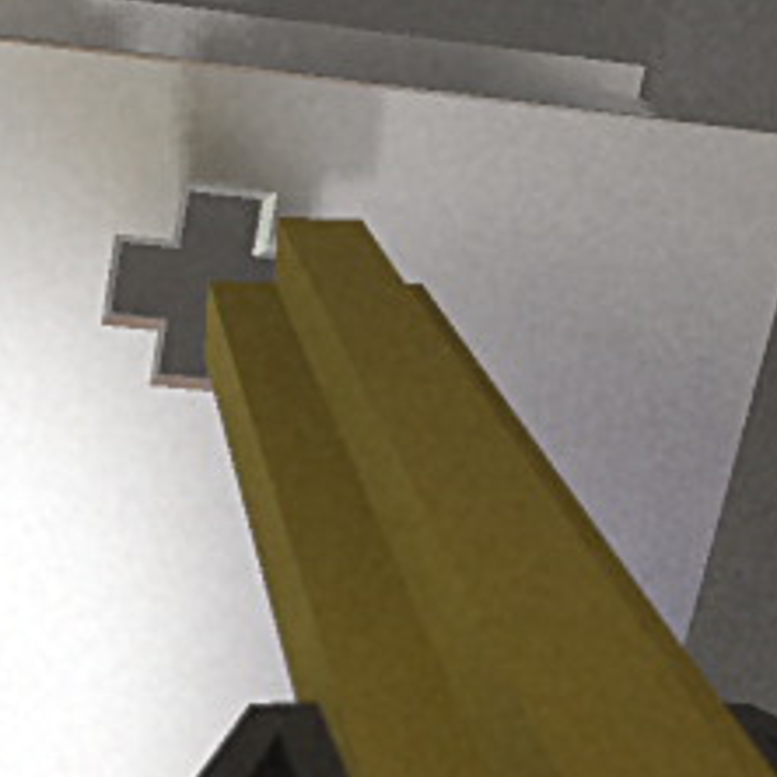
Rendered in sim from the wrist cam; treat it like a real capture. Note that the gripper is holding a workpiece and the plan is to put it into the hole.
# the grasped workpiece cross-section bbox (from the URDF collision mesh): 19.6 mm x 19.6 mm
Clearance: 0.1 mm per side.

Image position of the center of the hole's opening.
[211, 290]

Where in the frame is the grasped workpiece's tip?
[311, 319]

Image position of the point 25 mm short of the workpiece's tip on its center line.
[355, 410]

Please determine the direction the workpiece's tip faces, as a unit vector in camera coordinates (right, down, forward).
[0.00, -0.31, 0.95]

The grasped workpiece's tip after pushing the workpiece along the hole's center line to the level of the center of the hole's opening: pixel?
[265, 261]

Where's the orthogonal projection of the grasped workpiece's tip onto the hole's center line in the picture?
[251, 351]

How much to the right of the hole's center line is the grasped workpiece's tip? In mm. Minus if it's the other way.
5.5

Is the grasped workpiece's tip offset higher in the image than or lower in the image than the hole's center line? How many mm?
2.9 mm higher

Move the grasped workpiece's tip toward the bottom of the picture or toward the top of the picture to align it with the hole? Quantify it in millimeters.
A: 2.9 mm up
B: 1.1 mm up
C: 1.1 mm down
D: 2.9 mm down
D

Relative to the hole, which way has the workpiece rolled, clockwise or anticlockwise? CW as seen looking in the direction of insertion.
anticlockwise

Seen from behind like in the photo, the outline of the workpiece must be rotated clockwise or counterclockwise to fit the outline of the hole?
clockwise

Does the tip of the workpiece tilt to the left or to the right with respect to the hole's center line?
right

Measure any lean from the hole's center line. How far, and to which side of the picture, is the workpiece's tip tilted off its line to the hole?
6° to the right
